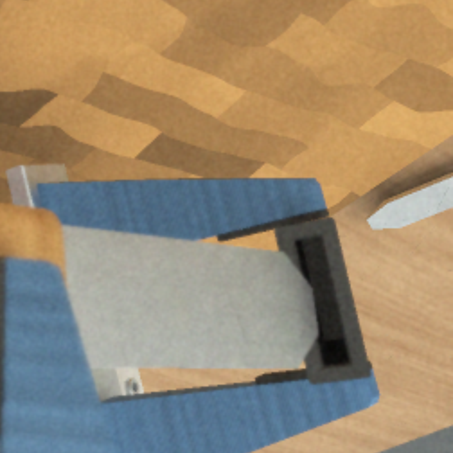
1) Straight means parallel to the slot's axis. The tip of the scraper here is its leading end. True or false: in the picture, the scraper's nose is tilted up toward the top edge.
False

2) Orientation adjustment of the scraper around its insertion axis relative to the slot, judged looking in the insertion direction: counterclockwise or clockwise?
counterclockwise

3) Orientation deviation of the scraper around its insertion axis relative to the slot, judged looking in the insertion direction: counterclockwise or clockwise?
clockwise

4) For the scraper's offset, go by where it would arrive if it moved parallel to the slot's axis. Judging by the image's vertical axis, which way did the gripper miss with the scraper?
Down

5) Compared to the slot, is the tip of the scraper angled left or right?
Right.

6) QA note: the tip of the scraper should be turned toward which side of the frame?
Left

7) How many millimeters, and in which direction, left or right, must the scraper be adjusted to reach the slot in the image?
1.3 mm, right

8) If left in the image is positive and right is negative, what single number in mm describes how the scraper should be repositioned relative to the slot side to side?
-1.3 mm
